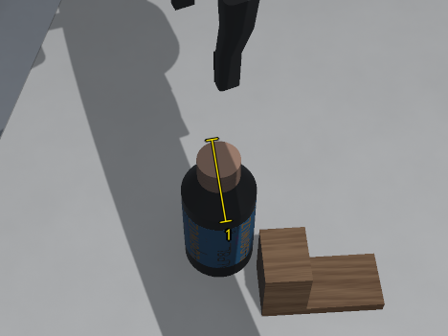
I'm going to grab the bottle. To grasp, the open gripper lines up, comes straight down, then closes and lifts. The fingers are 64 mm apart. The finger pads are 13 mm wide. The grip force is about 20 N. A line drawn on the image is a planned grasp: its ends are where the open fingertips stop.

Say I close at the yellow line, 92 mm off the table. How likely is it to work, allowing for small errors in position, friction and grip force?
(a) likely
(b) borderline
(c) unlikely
a
